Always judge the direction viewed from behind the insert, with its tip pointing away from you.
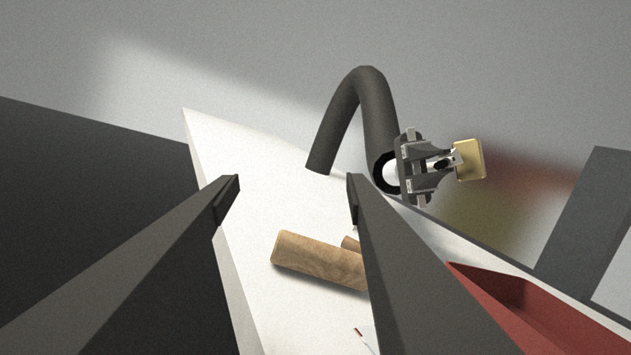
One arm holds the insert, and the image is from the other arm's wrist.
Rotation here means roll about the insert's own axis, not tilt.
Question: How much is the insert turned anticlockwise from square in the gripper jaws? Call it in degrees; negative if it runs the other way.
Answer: -14

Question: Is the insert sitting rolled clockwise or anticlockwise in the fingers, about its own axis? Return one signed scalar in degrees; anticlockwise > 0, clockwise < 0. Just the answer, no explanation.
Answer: -14
